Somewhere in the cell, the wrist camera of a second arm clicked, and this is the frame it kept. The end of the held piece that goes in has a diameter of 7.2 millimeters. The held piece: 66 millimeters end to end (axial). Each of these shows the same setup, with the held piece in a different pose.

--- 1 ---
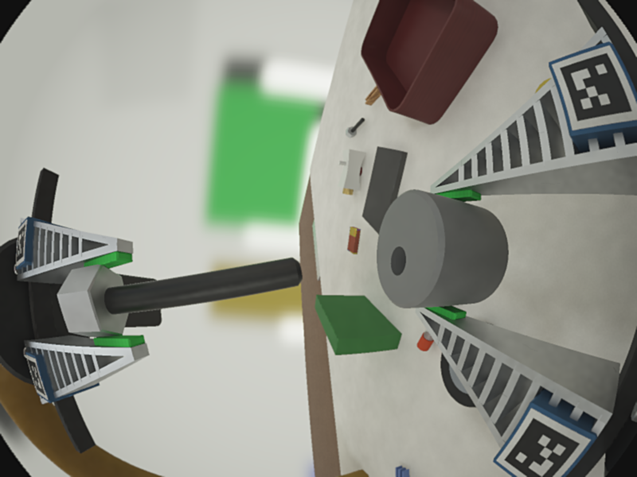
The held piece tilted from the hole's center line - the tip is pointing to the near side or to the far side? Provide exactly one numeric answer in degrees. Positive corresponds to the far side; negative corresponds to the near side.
2.4
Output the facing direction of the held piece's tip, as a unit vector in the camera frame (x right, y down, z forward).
[0.95, -0.16, 0.26]
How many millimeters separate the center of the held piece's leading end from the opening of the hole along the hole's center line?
27.7 mm

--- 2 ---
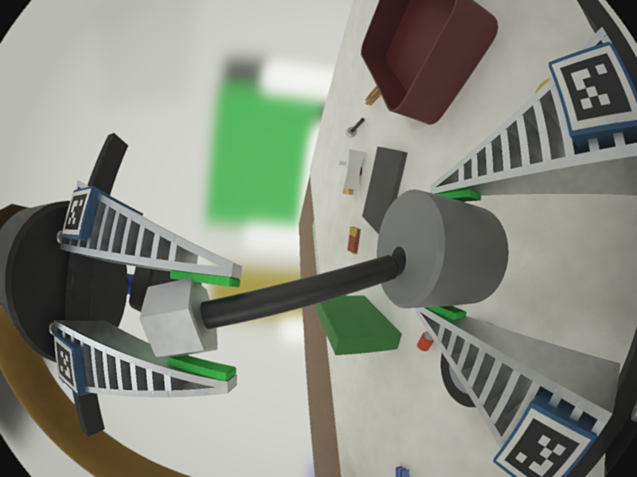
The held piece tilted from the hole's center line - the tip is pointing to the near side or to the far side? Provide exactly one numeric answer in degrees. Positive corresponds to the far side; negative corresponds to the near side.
1.2
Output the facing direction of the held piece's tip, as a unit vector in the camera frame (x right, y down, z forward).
[0.95, -0.22, 0.24]
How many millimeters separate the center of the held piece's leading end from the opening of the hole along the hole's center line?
1.2 mm

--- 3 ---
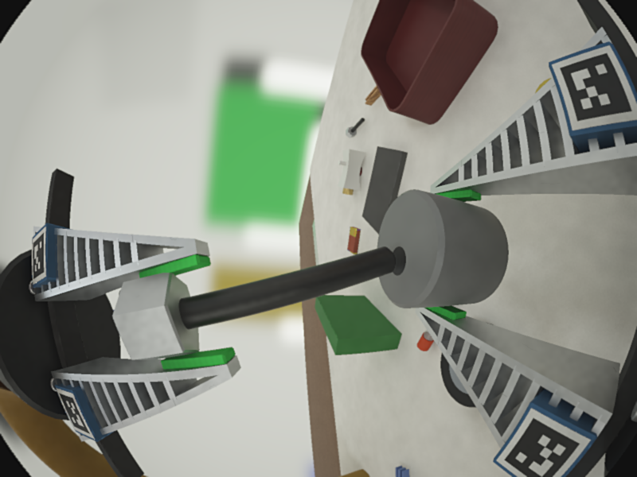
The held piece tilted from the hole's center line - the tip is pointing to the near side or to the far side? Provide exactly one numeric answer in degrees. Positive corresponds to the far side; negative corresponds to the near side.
4.7
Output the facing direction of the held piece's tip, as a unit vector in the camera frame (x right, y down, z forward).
[0.93, -0.22, 0.29]
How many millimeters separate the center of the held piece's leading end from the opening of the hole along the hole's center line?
4.6 mm

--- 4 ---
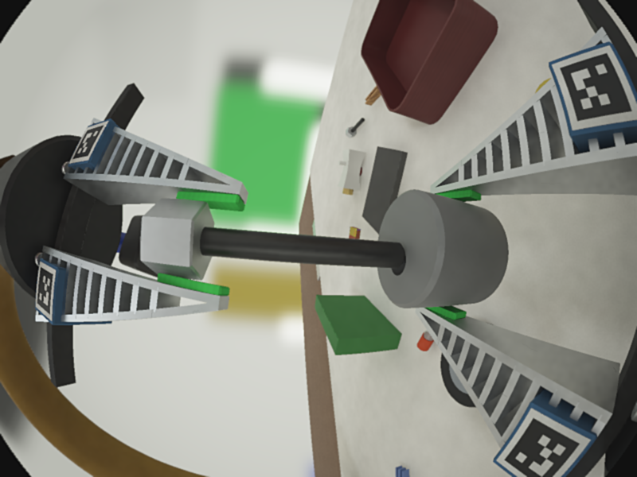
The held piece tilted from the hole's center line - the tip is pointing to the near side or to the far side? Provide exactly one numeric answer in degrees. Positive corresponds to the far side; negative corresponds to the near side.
-1.9
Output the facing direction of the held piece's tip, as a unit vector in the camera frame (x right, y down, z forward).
[0.98, 0.08, 0.17]
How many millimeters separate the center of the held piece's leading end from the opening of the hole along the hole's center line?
0.2 mm

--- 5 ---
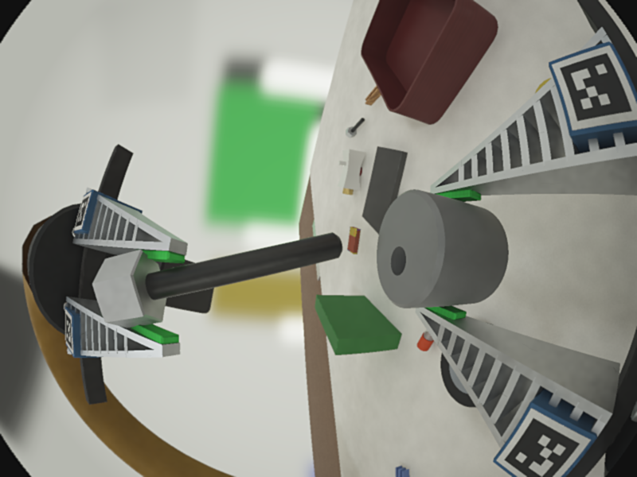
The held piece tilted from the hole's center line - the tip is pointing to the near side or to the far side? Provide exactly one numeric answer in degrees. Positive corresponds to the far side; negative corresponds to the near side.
3.6
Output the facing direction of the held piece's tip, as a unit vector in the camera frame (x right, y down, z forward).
[0.94, -0.21, 0.26]
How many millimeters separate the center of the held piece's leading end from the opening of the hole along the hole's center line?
17.2 mm

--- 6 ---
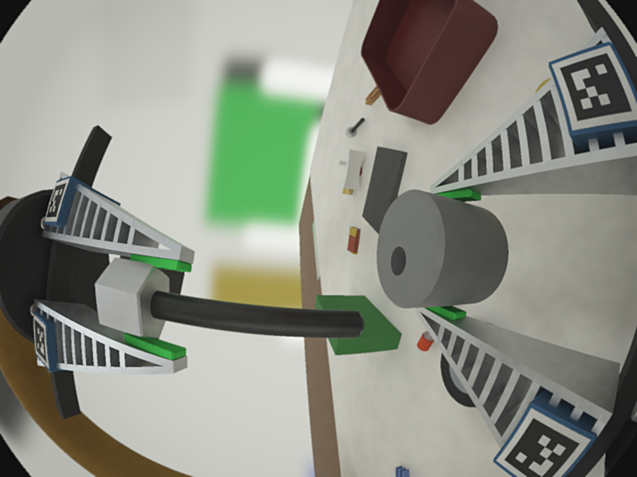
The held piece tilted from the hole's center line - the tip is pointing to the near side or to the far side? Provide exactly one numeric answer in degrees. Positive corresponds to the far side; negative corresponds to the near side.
-0.3
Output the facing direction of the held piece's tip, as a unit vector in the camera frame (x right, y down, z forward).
[0.97, 0.11, 0.20]
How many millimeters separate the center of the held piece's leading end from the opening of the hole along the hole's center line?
11.4 mm

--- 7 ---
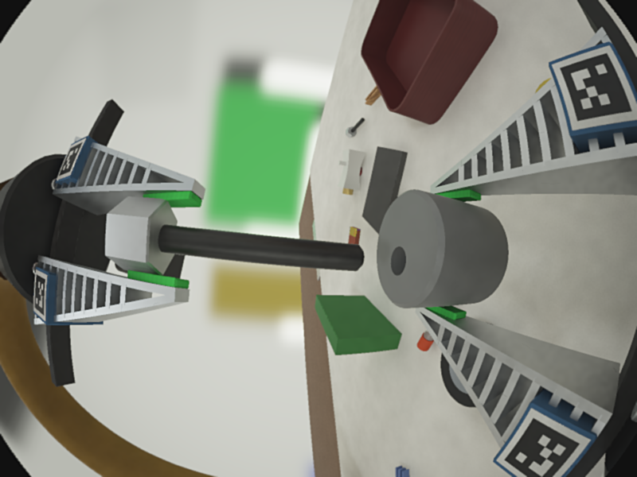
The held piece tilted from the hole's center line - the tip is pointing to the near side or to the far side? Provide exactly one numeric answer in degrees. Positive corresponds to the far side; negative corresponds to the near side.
0.0
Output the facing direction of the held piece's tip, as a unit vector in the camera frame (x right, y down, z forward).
[0.97, 0.10, 0.20]
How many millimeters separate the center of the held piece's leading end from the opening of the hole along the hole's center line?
11.6 mm

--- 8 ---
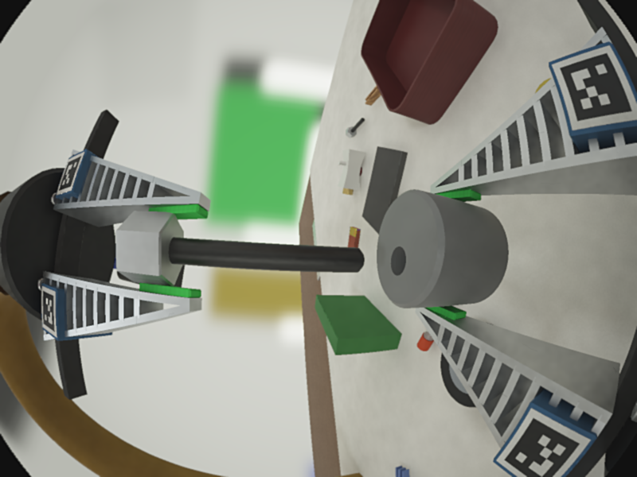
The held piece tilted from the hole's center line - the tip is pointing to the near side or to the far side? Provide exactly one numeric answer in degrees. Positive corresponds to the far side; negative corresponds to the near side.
1.5
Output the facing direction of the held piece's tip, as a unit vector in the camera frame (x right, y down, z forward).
[0.97, 0.06, 0.23]
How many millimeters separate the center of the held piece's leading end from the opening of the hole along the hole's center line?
9.8 mm
